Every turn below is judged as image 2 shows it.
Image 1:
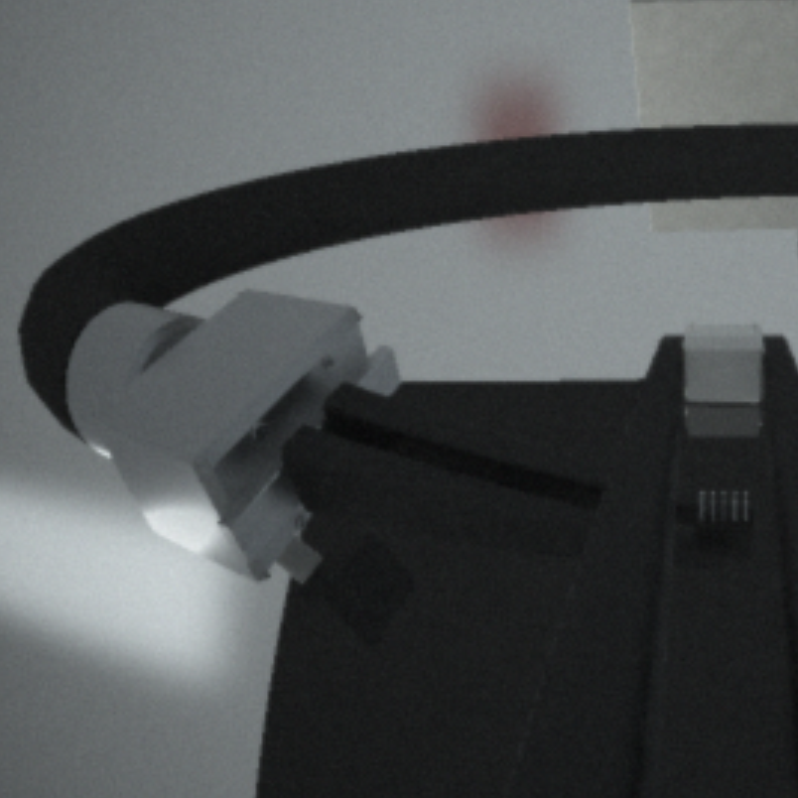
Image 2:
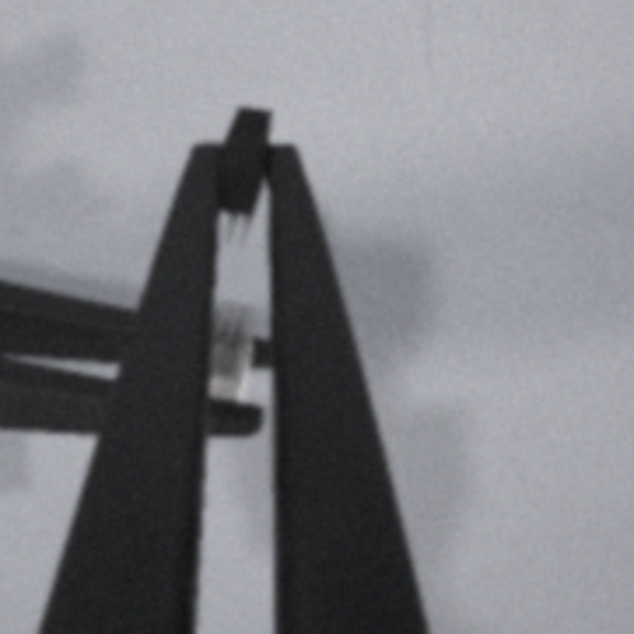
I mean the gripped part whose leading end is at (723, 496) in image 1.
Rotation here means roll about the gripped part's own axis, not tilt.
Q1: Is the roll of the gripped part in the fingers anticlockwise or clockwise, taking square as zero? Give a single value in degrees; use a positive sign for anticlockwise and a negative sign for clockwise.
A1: -10
